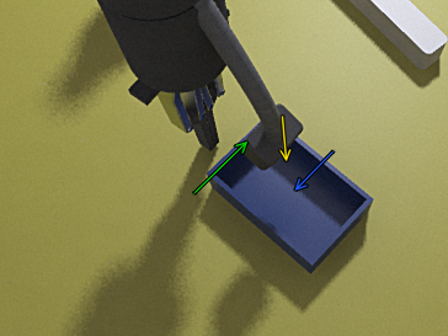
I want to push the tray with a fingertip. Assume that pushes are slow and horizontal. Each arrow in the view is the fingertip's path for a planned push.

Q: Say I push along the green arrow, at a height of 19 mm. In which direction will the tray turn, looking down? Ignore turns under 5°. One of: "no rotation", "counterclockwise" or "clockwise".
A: clockwise
